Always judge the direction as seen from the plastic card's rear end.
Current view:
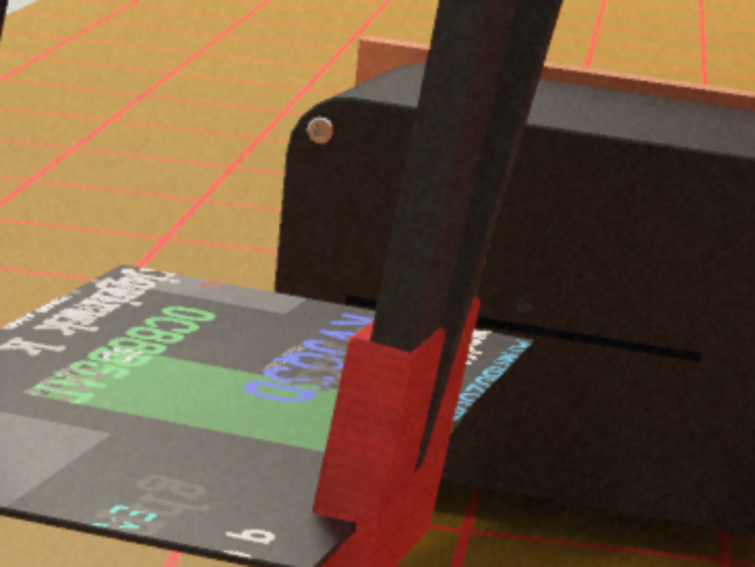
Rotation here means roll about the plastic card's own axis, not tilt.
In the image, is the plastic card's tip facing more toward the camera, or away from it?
away

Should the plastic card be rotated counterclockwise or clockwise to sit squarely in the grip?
clockwise
